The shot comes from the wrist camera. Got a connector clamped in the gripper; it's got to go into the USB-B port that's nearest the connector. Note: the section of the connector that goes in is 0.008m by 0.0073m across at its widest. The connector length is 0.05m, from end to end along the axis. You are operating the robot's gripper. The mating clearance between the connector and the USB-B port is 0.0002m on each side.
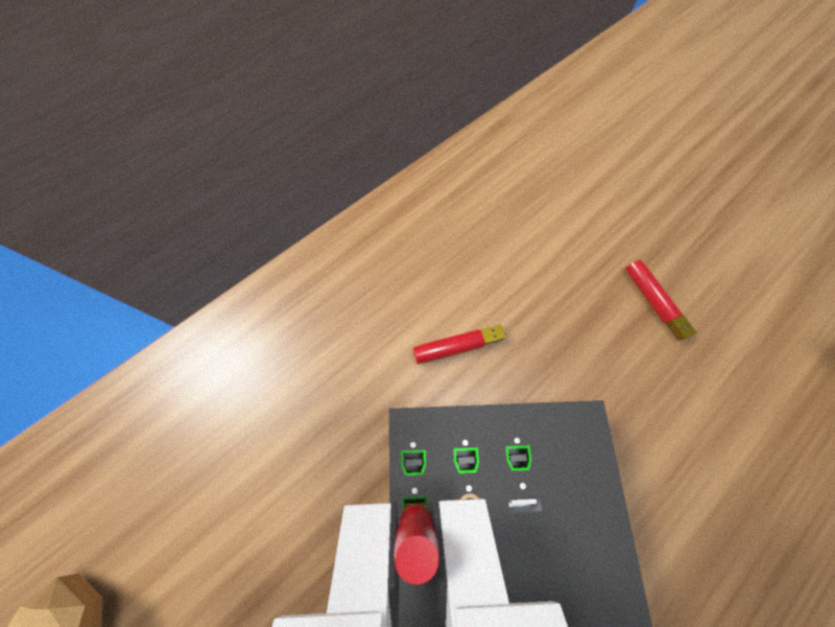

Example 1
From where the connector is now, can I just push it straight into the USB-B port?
Yes. It's lined up and straight, so push it straight in.
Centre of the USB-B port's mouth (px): (415, 509)
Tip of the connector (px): (415, 514)
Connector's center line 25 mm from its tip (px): (415, 531)
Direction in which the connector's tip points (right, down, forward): [-0.01, 0.34, 0.94]
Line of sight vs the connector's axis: 10.0 degrees
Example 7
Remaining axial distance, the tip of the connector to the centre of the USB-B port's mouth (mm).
Can't tell exactly from nearly end-on: roughly 0 to 13 mm. A look from the side would help.
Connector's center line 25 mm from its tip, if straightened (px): (415, 531)
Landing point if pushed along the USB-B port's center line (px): (415, 509)
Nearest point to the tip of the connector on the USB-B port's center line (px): (415, 514)
